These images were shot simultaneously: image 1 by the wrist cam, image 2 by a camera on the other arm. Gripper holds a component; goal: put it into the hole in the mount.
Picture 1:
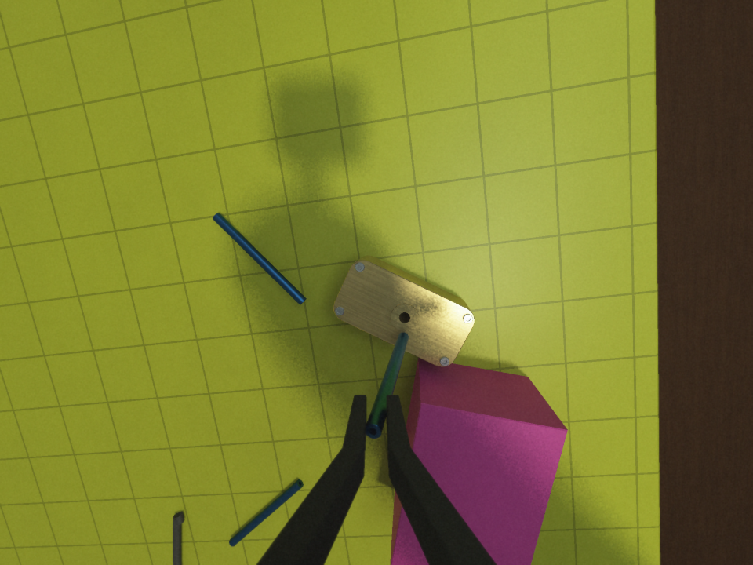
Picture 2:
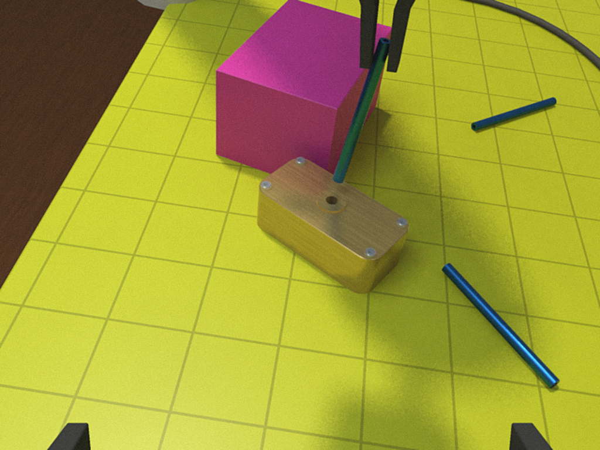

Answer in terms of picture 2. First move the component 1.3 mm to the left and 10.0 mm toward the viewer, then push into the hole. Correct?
No. Swing the component's tail end 7° to the left and 5° toward the viewer, pivoting on its tip. Then make that move, and guide it straight in.

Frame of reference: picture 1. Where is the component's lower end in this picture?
[403, 337]

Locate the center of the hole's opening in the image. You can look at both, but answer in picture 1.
[404, 317]

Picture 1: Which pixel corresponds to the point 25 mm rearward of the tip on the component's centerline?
[397, 356]

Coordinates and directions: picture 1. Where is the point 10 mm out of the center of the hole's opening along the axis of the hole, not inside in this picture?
[404, 322]

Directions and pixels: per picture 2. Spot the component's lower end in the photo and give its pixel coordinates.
[338, 179]

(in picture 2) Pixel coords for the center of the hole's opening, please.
[331, 200]

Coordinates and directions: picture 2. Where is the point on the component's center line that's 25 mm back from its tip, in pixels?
[350, 143]

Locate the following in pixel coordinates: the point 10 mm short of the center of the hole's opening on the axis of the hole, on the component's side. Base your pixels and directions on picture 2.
[334, 187]

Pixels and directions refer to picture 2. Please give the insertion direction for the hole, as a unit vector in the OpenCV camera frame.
[-0.10, 0.69, 0.71]

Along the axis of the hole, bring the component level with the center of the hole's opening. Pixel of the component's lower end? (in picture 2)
[336, 189]

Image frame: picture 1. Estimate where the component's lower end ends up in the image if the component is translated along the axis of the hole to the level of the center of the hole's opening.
[403, 333]
